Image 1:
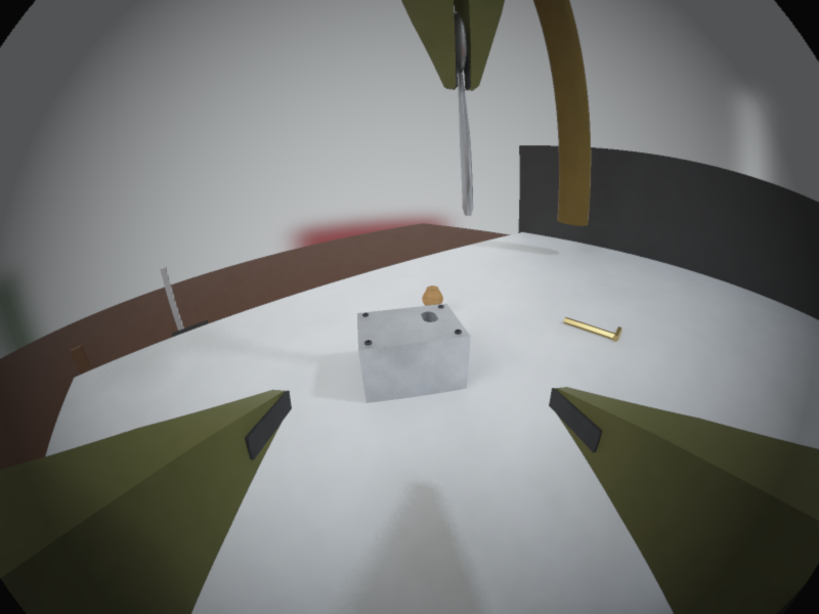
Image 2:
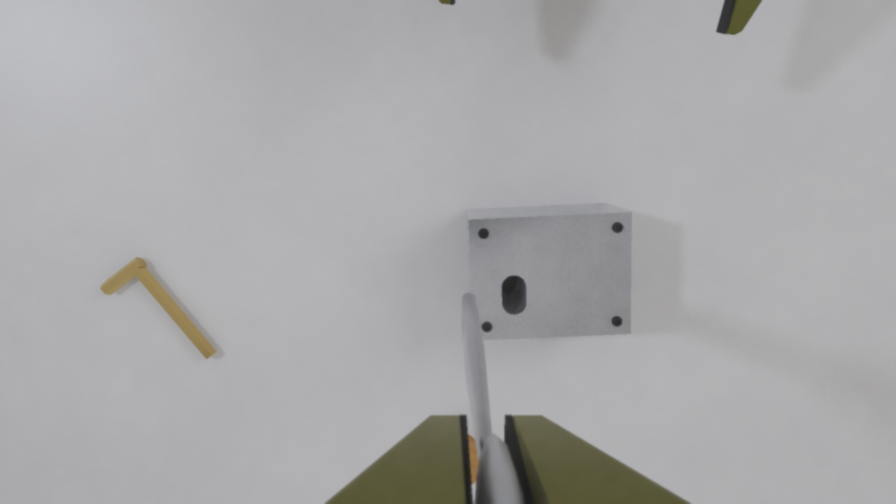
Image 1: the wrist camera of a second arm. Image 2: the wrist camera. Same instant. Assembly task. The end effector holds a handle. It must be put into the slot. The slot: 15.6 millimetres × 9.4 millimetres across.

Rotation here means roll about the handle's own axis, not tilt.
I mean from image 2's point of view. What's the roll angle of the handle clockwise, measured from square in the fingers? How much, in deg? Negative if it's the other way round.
0
